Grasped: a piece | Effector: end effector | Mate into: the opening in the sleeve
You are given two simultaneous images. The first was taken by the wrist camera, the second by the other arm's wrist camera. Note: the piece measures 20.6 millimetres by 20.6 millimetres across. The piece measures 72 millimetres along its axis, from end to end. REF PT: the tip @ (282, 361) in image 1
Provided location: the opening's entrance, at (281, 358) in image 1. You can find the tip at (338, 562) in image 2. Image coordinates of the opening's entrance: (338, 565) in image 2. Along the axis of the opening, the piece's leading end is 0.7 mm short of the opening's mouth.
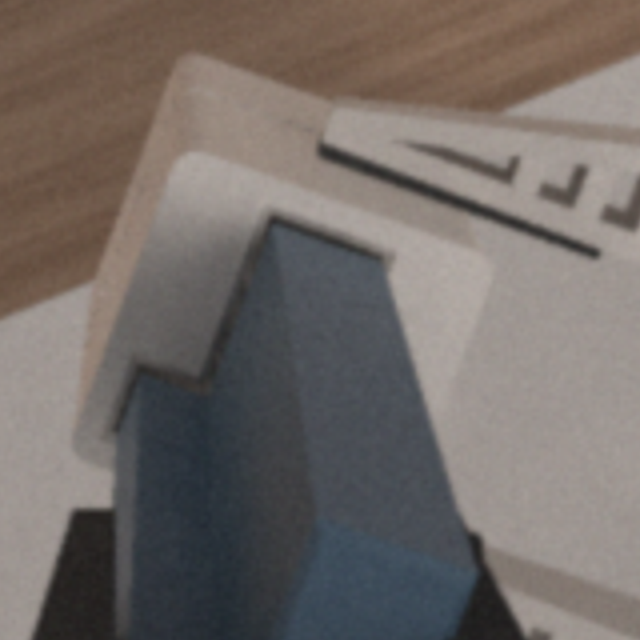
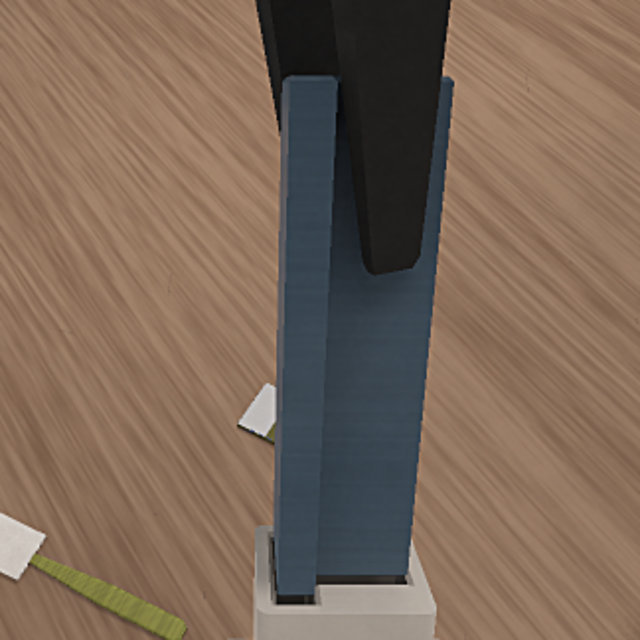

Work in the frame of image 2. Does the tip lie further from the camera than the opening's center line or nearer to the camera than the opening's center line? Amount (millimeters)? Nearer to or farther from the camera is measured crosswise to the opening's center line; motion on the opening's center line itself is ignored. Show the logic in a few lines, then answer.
Image 2: tip at (338, 562), opening at (338, 565)
Image 1: tip at (282, 361), opening at (281, 358)
Let g be the gap along the axis, d the offset away from image 2's camera, and s the offset to the right in image 2
s ≈ 0.0 mm
In image 2 it looks 0.6 mm out along the axis: 0.85 g + 0.52 d = 0.6
In image 1 it looks 0.1 mm across the axis (right is positive): -0.82 d + 0.58 s = 0.1
Solving: g = 0.8 mm, d = -0.1 mm
Final answer: 0.1 mm nearer
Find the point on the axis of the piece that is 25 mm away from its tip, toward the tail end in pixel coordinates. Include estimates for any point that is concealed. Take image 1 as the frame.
(295, 456)
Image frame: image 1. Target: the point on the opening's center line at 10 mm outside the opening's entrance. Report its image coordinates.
(286, 393)
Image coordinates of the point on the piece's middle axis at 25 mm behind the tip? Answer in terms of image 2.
(346, 418)
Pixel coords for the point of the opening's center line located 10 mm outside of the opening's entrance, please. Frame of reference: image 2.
(341, 511)
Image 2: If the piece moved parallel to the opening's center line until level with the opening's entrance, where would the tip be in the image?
(338, 565)
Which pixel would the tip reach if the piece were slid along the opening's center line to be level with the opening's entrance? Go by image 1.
(282, 358)
